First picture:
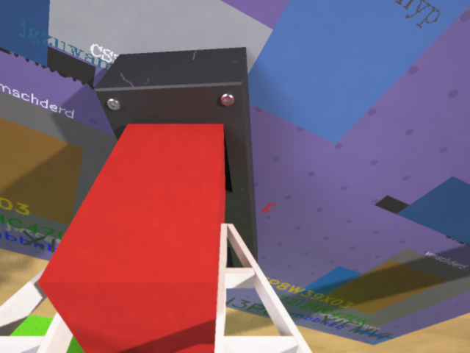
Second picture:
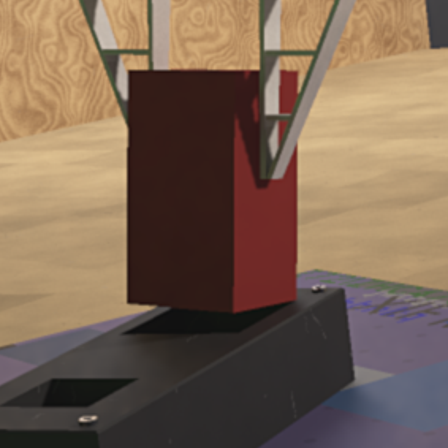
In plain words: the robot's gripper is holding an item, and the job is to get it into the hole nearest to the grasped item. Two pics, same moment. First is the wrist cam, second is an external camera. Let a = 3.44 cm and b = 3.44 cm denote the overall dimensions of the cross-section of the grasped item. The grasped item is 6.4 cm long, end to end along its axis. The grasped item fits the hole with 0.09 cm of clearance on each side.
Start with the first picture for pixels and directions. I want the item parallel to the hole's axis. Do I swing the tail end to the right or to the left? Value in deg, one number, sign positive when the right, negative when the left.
-1
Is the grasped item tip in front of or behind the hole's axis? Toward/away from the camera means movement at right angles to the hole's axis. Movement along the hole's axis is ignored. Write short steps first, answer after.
The first picture: tip at (180, 162), hole at (184, 164)
The second picture: tip at (212, 301), hole at (208, 317)
Let g be the gap along the axis, d the offset away from the first picture's camera, and s the offset to the right in the first picture
s ≈ -1.7 mm
In the first picture it looks 0.0 mm out along the axis: 0.71 g + 0.71 d + 0.01 s = 0.0
In the second picture it looks 4.2 mm out along the axis: 0.98 g - 0.13 d - 0.16 s = 4.2
Solving: g = 3.5 mm, d = -3.5 mm
Final answer: in front
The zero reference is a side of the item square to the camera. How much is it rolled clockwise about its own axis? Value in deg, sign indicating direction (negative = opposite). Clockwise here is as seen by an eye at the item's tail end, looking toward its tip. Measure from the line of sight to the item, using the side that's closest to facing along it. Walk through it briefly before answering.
Across its tip, its midline runs from (137, 162) to (224, 162)
Square to the camera, that would run from (136, 152) to (223, 173)
So it's rolled about 17° anticlockwise
Final answer: -17
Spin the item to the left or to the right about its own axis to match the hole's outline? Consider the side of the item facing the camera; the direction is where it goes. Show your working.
Across its tip, its midline runs from (137, 162) to (224, 162)
Matched to the hole, that would run from (137, 165) to (224, 160)
So it's rolled about 5° to the right
Final answer: left
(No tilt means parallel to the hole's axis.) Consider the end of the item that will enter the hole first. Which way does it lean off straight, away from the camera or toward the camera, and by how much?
Away from the camera, 8°
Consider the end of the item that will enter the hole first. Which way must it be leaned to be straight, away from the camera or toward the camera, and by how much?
Toward the camera, 8°
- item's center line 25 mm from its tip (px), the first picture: (170, 206)
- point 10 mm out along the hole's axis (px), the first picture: (180, 181)
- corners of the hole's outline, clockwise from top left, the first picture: (128, 129), (223, 126), (232, 193), (154, 193)
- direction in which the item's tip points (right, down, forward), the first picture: [0.00, -0.61, 0.79]
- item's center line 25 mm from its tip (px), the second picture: (213, 212)
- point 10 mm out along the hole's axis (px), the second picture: (204, 282)
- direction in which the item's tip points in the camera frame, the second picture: [-0.01, 1.00, 0.02]
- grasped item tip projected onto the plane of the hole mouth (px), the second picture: (214, 314)
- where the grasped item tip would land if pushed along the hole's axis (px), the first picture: (182, 156)
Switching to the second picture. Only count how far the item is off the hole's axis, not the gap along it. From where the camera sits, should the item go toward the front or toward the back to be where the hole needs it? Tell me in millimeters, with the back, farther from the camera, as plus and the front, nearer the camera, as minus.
-3.5 mm
